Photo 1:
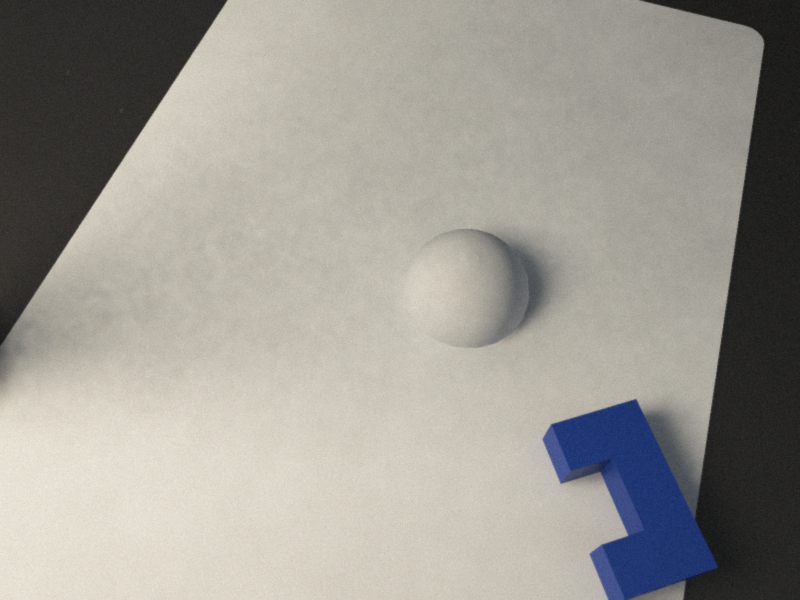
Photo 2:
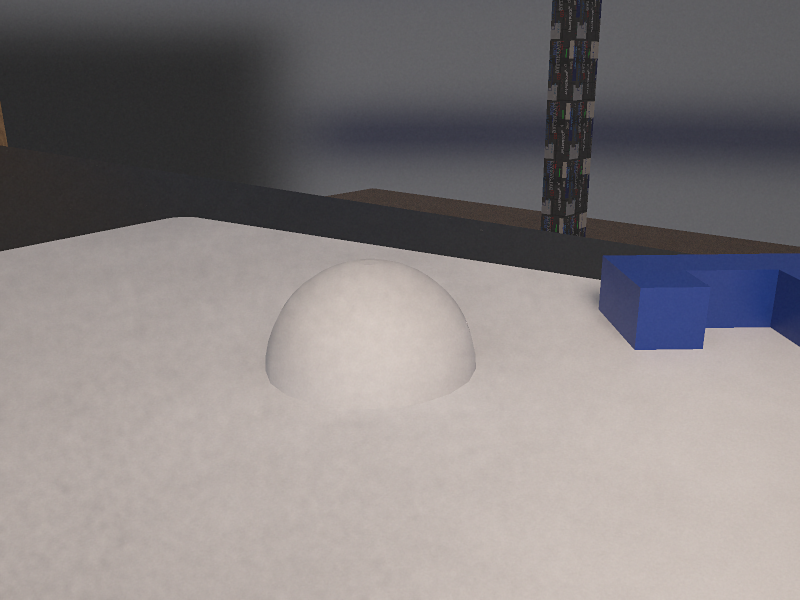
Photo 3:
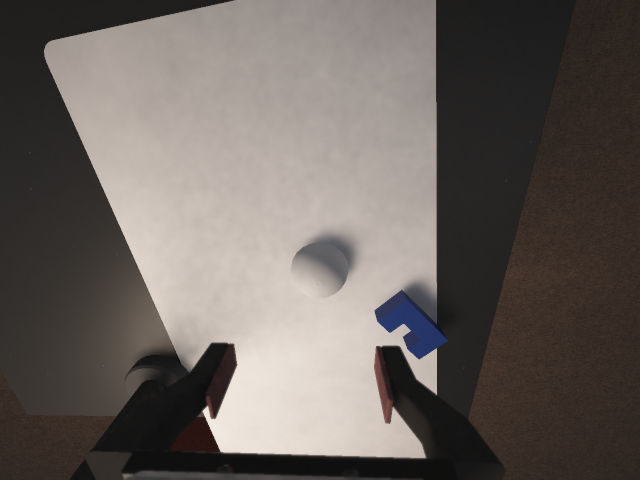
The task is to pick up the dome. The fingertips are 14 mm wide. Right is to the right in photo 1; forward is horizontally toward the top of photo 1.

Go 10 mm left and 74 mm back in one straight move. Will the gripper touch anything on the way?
No.
